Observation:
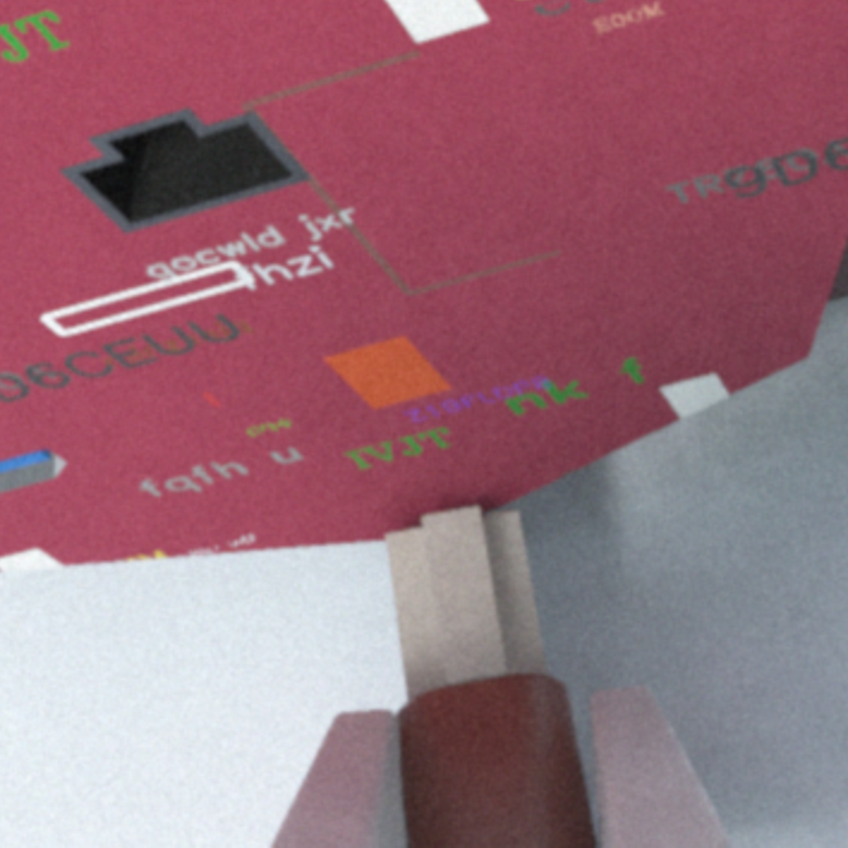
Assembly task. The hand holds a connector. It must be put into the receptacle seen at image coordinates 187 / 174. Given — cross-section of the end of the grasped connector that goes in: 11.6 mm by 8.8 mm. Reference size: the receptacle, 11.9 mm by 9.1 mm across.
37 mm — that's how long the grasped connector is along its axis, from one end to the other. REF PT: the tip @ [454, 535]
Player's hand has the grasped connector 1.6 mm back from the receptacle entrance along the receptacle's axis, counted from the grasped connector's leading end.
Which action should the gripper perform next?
Tilt the connector's back end 4° left, pivoting on its tip. Roll it 18° counterclockwise, as seen from its back end. Shift the connector 18 mm left and 56 mm toward the camera. Then slide it straight in.
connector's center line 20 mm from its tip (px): [490, 765]
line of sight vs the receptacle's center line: 56°
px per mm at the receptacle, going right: 15.7
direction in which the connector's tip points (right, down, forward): [-0.18, -0.75, 0.64]
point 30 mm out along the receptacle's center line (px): [182, 629]
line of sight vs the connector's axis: 66°
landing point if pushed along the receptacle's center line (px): [452, 518]
